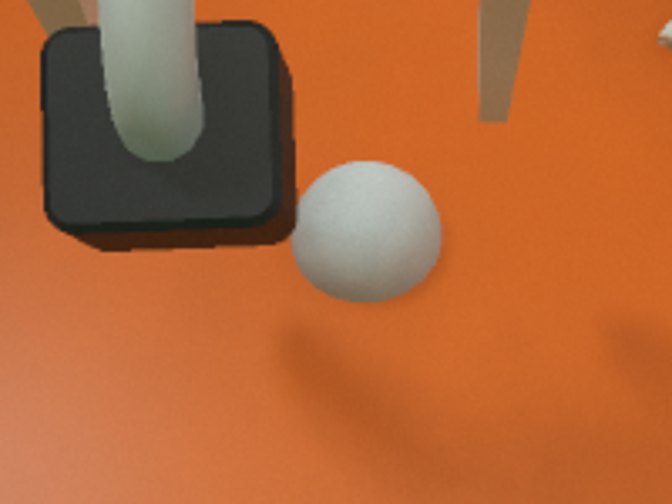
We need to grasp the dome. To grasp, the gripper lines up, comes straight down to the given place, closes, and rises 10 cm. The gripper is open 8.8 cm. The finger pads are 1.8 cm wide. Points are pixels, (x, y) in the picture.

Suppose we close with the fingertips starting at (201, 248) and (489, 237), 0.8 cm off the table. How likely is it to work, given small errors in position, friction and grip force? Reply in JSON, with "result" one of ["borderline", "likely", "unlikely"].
{"result": "borderline"}
